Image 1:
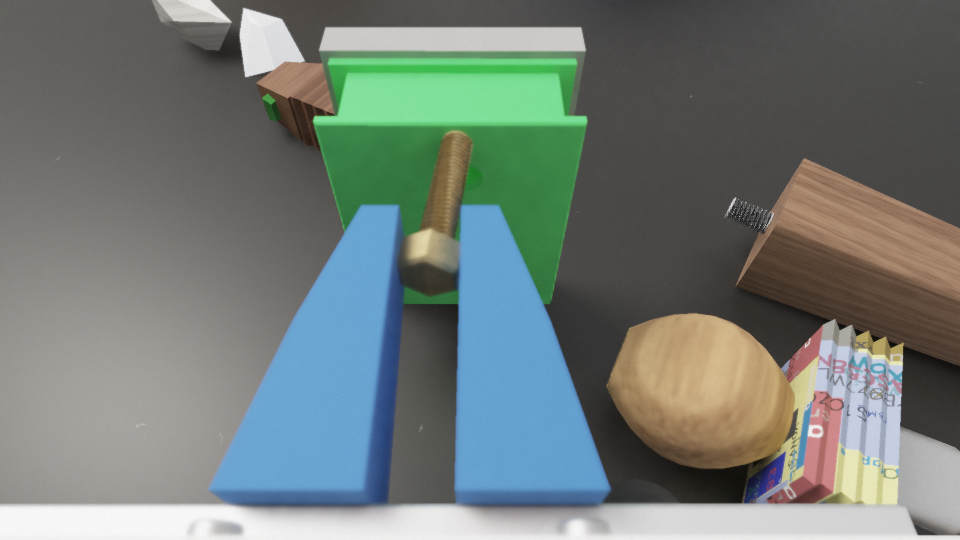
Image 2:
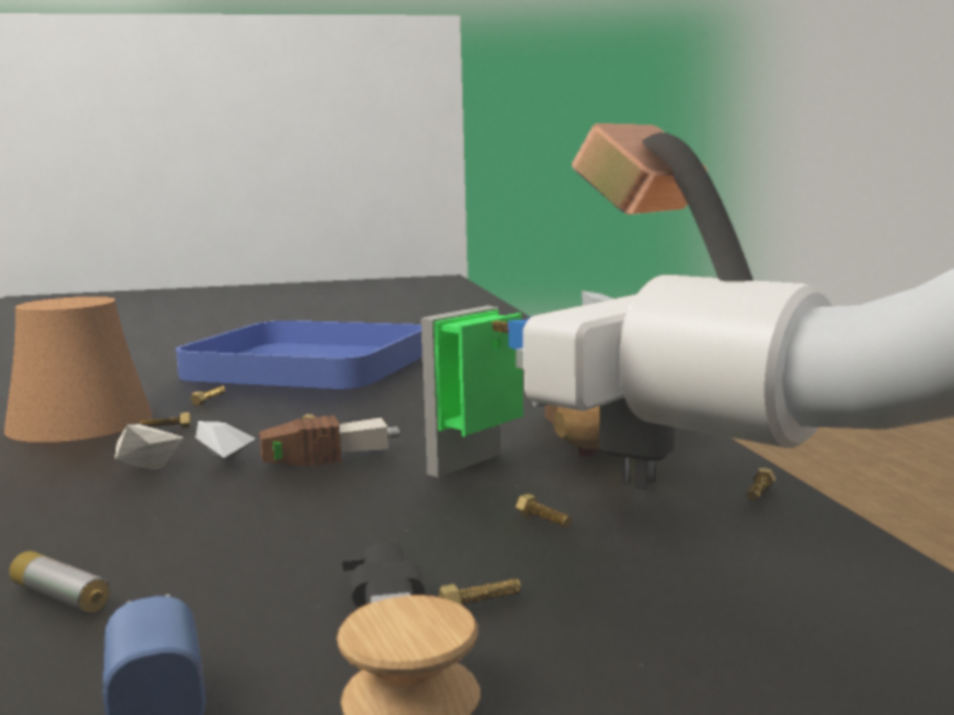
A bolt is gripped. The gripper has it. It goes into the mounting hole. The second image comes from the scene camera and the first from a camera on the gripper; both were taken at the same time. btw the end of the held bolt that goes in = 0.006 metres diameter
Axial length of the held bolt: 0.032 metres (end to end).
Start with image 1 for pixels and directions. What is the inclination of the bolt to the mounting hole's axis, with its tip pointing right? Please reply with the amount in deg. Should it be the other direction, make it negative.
7.4
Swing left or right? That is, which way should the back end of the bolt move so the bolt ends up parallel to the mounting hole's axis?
Right
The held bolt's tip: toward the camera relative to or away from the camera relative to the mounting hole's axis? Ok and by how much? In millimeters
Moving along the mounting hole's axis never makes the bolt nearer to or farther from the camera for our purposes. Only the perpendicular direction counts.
Toward, 10.0 mm
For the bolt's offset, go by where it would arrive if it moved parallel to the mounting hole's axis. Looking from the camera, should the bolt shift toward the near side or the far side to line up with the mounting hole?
Far side
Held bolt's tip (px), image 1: x=457, y=142
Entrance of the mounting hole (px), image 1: x=465, y=178
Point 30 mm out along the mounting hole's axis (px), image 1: x=463, y=303
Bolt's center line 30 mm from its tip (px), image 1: x=429, y=271
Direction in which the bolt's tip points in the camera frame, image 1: [0.13, -0.80, 0.59]
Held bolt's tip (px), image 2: x=495, y=325
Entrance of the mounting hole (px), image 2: x=496, y=343
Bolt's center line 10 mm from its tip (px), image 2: x=507, y=328
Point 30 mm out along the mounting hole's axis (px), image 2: x=538, y=349
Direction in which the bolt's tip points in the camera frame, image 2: [-0.64, -0.13, 0.76]
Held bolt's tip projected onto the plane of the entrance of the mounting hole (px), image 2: x=494, y=325
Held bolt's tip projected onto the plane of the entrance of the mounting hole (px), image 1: x=457, y=139
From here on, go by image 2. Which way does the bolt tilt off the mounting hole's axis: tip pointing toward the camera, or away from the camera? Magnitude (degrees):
Away, 7.2°
